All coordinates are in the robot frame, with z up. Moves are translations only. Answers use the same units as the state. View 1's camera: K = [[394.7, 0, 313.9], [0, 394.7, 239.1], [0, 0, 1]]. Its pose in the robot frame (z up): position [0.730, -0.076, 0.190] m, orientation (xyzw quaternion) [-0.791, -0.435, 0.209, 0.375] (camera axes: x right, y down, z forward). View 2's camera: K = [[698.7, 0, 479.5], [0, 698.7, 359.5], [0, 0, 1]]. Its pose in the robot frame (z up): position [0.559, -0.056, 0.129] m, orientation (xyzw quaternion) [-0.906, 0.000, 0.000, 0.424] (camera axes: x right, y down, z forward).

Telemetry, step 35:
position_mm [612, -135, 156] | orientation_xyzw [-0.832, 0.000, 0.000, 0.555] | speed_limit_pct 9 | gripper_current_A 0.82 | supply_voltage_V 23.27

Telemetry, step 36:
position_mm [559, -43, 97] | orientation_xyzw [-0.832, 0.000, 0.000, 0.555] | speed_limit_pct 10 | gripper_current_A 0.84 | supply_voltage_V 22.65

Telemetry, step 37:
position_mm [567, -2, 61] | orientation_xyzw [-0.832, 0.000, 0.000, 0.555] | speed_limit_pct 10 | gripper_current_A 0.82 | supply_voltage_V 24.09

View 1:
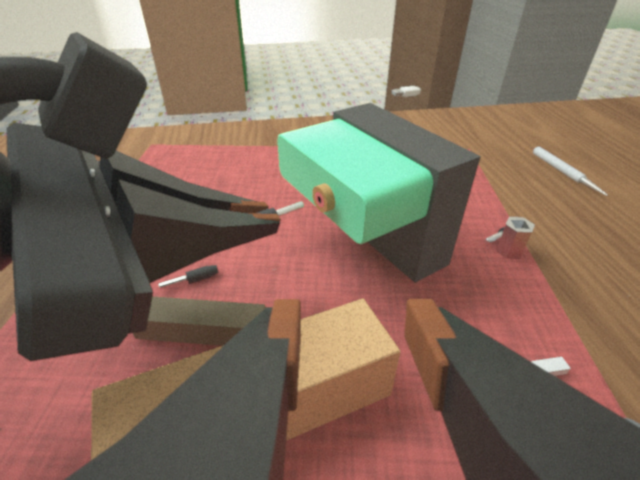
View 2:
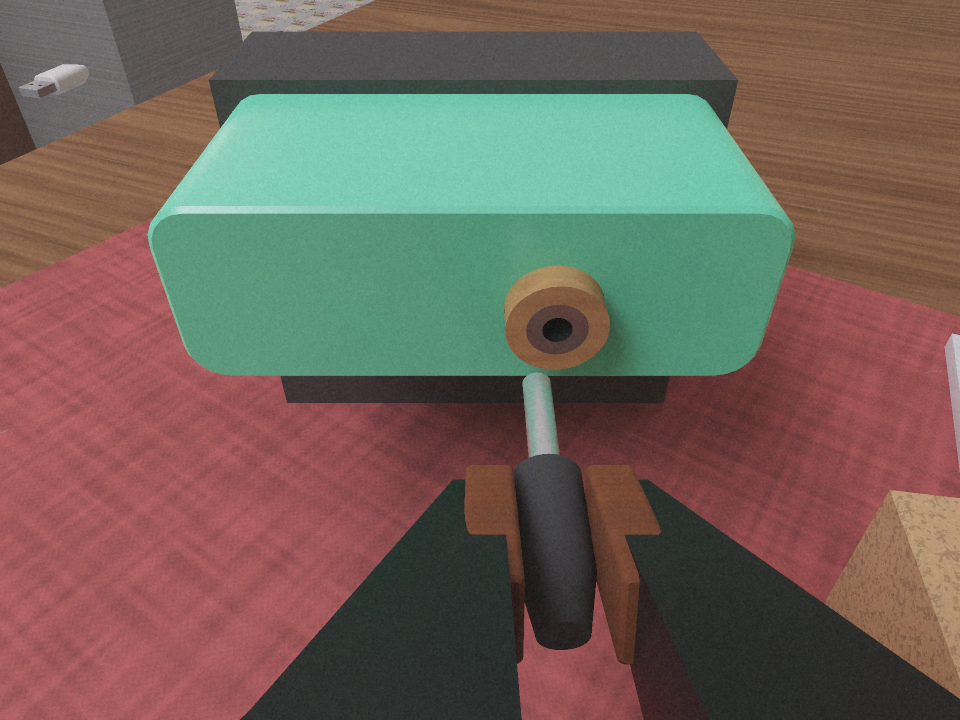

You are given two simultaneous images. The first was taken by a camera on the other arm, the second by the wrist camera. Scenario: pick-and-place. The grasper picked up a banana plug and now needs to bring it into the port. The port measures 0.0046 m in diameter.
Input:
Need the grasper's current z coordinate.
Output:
61 mm
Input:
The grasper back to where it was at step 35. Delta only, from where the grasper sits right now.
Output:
[45, -133, 95]
